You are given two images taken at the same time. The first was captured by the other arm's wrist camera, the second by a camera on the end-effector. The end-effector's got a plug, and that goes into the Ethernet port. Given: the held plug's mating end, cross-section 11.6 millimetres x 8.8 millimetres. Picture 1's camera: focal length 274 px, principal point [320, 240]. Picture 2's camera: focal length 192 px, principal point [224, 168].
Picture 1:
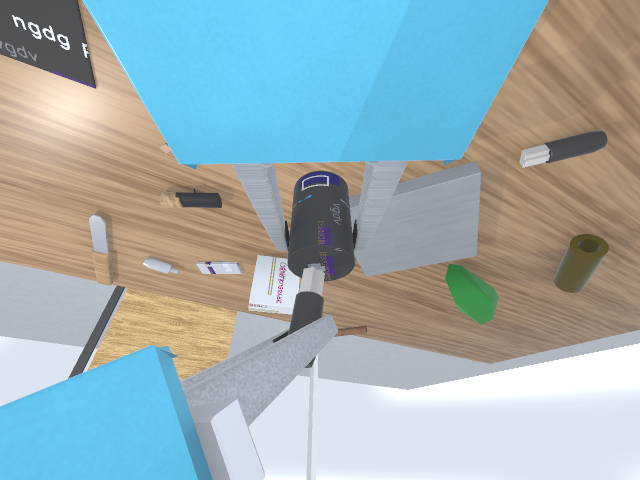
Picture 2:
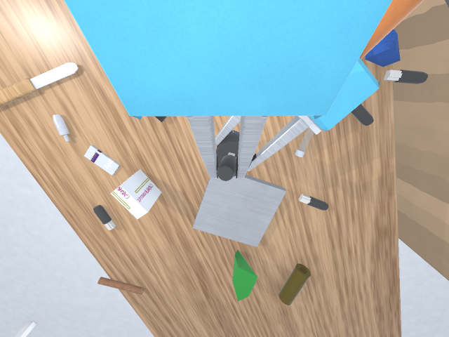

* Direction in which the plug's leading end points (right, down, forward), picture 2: [0.12, -0.29, 0.95]
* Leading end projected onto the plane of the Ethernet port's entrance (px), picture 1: [314, 265]
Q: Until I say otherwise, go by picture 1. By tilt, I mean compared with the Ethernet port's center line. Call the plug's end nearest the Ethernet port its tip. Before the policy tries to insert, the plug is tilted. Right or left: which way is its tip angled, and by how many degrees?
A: Right, 7.5 degrees
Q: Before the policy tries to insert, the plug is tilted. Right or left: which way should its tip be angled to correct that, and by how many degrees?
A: Left, 7.5 degrees
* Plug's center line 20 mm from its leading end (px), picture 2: [228, 163]
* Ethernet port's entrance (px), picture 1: [315, 269]
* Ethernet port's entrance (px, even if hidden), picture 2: [227, 160]
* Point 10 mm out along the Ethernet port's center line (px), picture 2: [228, 163]
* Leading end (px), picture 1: [314, 272]
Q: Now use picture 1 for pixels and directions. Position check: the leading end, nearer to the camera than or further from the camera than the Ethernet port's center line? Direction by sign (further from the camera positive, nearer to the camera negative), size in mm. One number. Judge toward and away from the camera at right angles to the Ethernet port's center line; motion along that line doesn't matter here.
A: -5
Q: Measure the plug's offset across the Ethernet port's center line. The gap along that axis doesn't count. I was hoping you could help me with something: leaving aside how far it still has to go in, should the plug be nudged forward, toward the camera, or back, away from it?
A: back
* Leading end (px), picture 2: [230, 158]
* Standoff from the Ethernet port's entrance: 5 mm
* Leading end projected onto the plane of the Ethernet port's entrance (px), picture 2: [230, 156]
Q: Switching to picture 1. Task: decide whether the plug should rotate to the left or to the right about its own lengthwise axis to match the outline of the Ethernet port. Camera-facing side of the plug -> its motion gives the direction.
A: Right
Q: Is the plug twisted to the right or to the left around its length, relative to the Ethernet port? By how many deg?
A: 22.8° left
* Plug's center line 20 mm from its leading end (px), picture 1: [308, 306]
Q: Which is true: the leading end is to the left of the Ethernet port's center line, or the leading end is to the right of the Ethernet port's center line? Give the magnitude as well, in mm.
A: 0 mm
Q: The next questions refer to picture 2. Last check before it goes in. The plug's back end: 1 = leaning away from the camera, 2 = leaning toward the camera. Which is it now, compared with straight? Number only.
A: 2
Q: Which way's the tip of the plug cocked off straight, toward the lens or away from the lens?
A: Away
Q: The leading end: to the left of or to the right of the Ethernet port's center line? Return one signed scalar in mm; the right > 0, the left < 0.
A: 3
